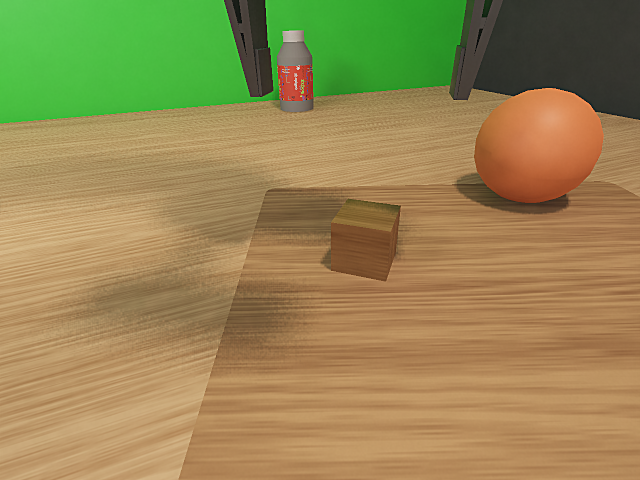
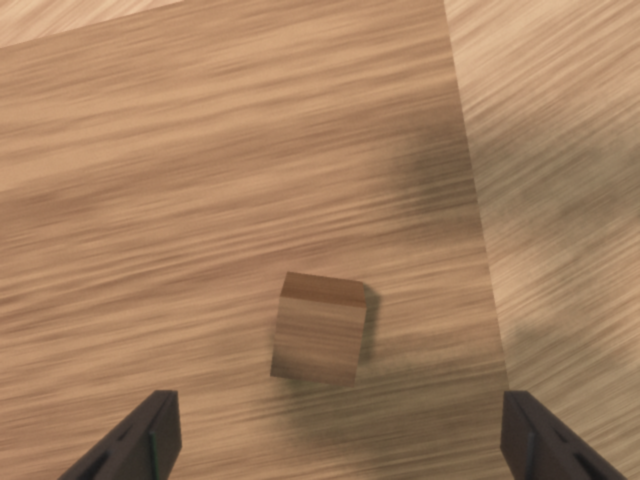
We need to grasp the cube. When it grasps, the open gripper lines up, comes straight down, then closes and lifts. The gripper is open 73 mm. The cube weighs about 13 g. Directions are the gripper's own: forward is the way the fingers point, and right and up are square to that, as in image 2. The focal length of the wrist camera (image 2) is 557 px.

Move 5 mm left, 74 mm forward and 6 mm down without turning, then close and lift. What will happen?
It's held firmly, and lifts cleanly.

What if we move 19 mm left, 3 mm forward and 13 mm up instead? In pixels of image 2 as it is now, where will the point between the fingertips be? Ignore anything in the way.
[256, 361]

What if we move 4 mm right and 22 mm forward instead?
[354, 373]

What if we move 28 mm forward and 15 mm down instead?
[338, 413]

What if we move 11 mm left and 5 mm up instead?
[289, 399]

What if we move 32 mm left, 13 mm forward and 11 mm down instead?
[214, 427]

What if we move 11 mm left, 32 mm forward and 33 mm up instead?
[295, 245]
